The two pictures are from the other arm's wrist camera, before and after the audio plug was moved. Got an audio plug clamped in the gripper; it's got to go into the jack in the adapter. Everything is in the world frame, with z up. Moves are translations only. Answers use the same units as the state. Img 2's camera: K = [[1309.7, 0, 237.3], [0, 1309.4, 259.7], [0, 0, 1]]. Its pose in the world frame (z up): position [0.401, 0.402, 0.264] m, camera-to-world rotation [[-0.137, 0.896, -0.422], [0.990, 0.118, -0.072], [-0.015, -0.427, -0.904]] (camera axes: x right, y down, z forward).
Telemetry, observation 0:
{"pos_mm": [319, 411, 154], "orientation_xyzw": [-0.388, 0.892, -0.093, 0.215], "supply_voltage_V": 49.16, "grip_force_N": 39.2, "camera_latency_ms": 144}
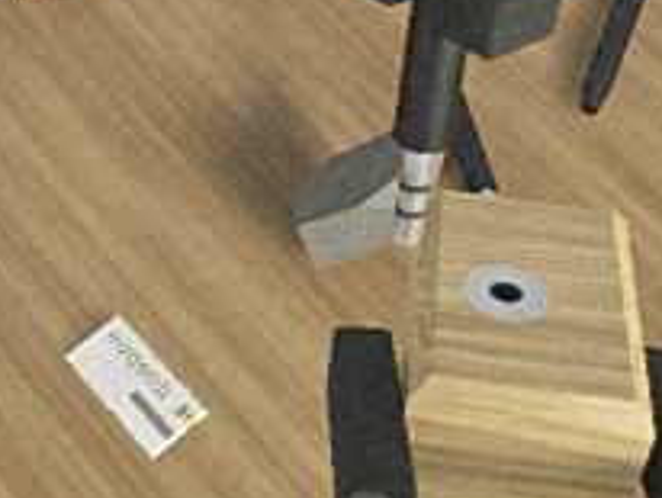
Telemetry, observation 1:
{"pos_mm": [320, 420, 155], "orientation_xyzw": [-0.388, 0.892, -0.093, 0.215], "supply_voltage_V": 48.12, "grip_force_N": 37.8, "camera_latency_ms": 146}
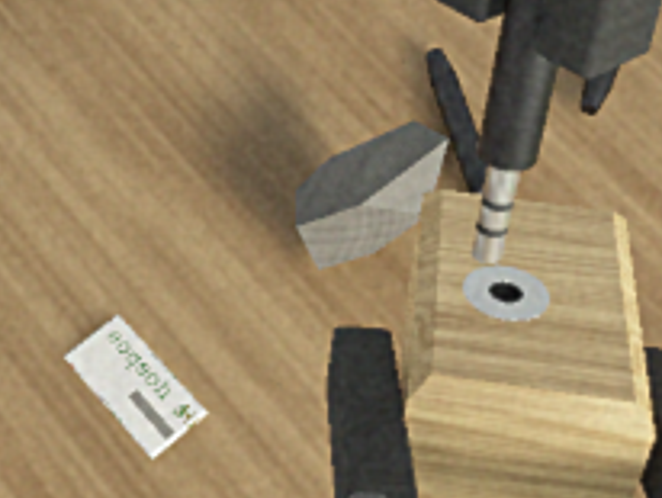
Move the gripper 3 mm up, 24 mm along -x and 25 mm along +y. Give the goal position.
[296, 445, 158]
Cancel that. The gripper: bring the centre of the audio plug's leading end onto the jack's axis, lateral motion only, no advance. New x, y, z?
[321, 423, 155]
